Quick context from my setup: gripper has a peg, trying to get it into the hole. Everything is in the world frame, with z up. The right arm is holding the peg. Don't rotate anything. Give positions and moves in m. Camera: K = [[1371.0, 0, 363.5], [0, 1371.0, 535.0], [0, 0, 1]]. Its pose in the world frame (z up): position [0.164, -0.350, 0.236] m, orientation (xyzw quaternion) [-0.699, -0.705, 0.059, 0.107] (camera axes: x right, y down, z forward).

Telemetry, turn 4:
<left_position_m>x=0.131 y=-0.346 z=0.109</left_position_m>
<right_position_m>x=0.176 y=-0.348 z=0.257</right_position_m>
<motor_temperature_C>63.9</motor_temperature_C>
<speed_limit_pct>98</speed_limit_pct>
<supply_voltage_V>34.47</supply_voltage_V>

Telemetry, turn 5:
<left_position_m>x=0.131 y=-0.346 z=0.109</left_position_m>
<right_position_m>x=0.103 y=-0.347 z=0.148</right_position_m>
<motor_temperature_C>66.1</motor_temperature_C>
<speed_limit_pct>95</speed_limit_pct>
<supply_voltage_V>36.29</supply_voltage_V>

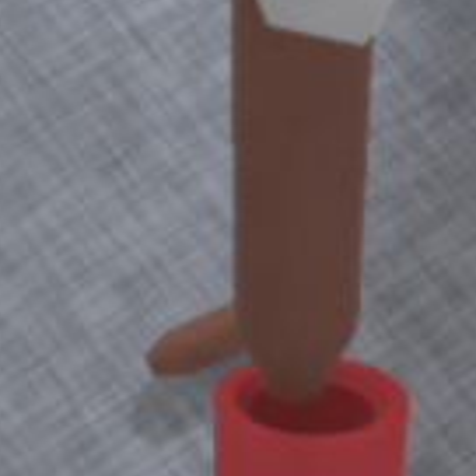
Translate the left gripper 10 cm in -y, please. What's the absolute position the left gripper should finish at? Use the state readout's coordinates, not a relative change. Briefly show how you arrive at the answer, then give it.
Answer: Now at x=0.131 y=-0.346 z=0.109
Move by x=0.000 y=-0.100 z=0.000
x: 0.131 + 0.000 = 0.131
y: -0.346 - 0.100 = -0.446
z: 0.109 + 0.000 = 0.109
Answer: x=0.131 y=-0.446 z=0.109
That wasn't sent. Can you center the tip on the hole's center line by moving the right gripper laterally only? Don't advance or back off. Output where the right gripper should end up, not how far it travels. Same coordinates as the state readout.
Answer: x=0.104 y=-0.346 z=0.149
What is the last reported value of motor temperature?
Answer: 66.1 C
